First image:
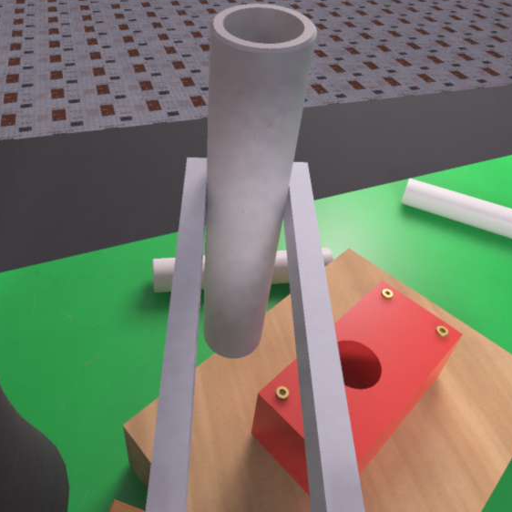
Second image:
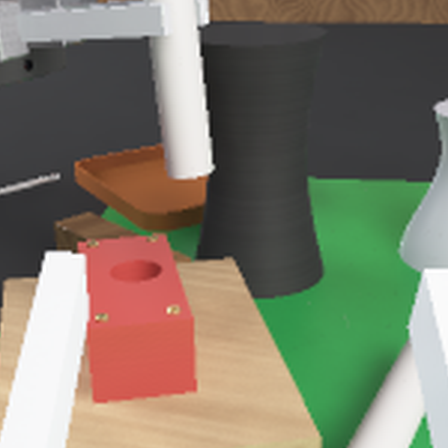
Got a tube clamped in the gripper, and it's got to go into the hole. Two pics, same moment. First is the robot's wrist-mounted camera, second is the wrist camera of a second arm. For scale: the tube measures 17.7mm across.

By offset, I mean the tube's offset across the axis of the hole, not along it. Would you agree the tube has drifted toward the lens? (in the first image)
Yes
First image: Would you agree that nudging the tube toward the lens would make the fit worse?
Yes
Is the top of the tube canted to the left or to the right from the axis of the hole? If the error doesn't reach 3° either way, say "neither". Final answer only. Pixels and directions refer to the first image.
neither
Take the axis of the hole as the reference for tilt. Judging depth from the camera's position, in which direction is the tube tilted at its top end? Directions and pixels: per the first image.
Toward the camera's position
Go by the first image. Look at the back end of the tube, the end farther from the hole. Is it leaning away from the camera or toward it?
Toward it
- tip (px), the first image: (232, 331)
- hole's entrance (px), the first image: (353, 363)
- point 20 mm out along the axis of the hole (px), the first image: (367, 327)
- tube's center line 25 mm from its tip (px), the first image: (237, 282)
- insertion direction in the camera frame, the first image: [-0.04, 0.79, 0.61]
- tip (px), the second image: (190, 172)
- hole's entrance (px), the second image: (136, 270)
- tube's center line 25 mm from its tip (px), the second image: (182, 106)
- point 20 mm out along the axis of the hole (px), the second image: (132, 217)
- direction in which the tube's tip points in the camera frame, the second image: [0.12, 0.92, 0.39]
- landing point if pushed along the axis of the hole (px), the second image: (192, 229)
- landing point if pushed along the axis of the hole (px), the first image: (228, 373)
